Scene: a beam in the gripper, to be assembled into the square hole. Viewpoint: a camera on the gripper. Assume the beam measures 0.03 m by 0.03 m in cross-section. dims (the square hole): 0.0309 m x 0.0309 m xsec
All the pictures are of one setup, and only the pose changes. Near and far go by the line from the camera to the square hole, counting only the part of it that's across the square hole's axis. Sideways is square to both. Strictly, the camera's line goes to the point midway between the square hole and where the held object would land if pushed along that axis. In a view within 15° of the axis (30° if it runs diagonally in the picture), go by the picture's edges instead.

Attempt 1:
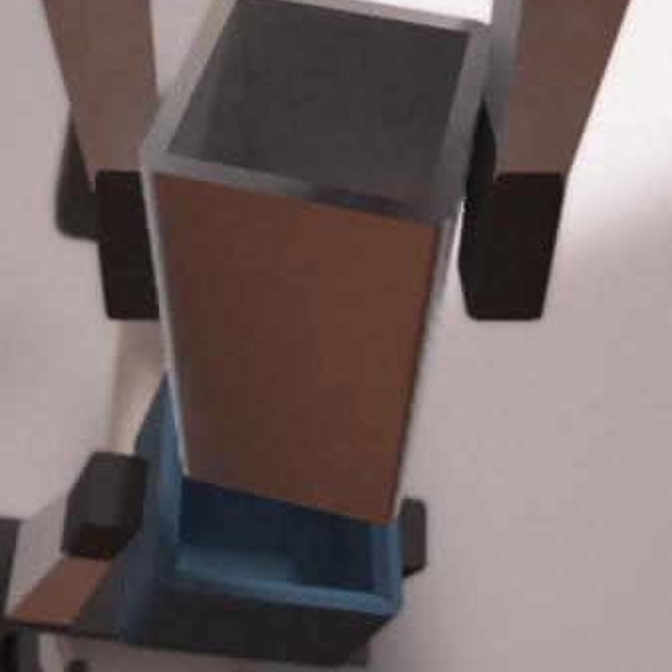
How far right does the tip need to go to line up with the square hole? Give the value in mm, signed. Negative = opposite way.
3
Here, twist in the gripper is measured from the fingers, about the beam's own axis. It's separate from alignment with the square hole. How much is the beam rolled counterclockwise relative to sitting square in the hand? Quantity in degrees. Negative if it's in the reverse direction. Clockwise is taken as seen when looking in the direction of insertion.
-15
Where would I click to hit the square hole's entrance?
(281, 482)
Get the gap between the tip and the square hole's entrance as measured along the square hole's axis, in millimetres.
23

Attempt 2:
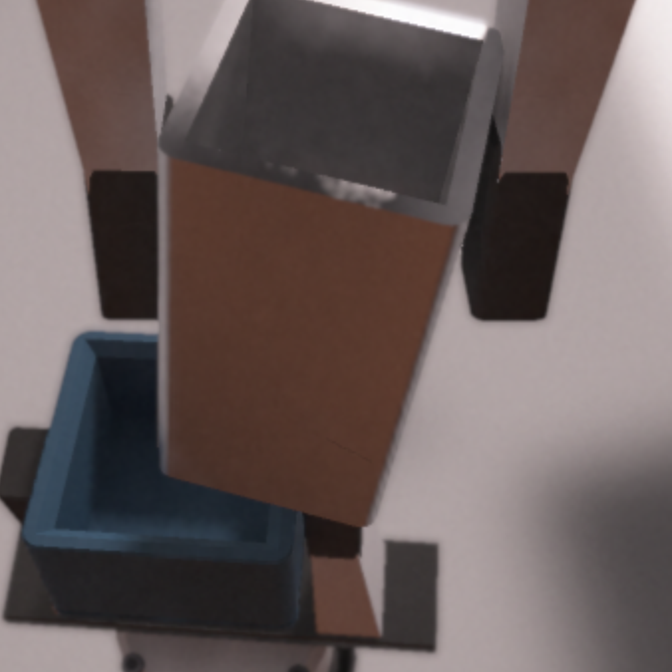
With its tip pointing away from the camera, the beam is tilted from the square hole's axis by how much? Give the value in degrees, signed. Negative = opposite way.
2
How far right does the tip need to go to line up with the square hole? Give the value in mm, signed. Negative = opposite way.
-17
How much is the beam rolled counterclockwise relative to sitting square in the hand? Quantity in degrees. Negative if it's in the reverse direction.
-14
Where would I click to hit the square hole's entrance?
(174, 436)
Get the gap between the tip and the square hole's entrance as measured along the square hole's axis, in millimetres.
13

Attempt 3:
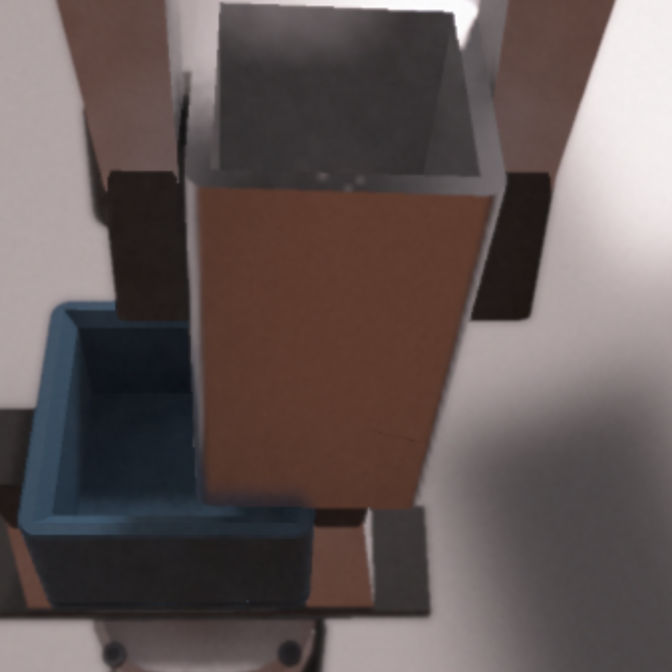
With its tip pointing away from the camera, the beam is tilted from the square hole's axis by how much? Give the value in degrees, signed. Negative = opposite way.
-1
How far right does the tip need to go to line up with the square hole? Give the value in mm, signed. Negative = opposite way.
-19
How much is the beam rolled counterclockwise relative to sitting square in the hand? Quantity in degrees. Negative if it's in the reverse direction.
0
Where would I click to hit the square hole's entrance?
(173, 409)
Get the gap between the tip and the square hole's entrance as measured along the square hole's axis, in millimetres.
1

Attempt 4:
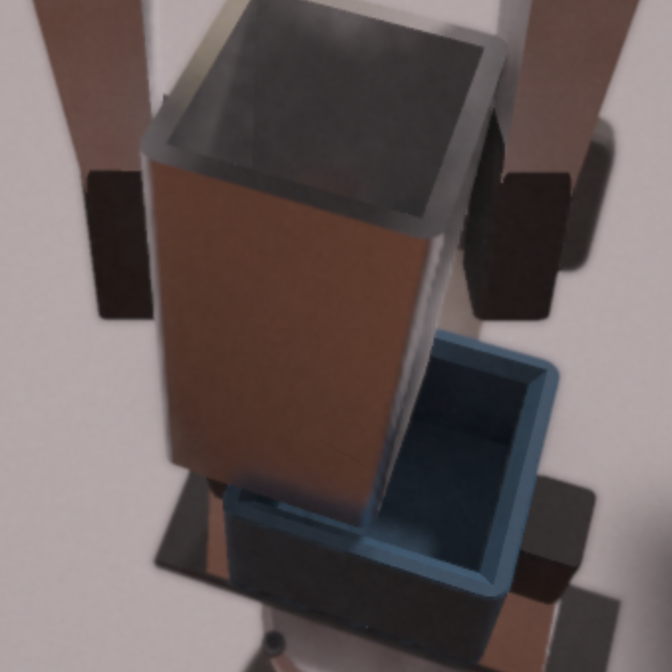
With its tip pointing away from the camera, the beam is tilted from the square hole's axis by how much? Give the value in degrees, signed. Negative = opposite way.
1
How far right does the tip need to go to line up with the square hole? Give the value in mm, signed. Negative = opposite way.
14
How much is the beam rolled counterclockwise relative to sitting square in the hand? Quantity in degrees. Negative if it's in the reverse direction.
-19
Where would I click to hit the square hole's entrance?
(398, 433)
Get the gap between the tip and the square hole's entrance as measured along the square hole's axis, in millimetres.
1

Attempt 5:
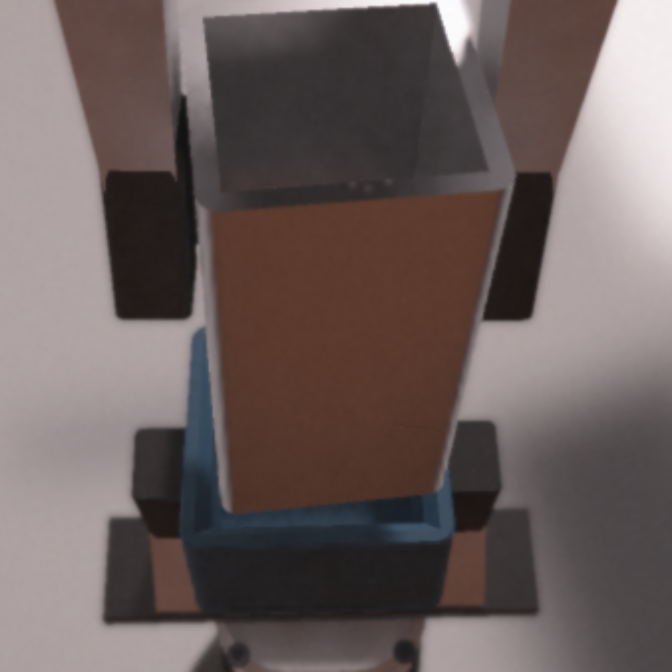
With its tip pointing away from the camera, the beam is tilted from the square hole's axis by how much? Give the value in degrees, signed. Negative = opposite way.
0
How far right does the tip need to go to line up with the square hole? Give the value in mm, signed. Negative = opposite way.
-1
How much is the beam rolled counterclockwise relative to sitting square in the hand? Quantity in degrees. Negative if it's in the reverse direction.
6
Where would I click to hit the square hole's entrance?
(314, 425)
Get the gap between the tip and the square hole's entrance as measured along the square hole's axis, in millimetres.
12
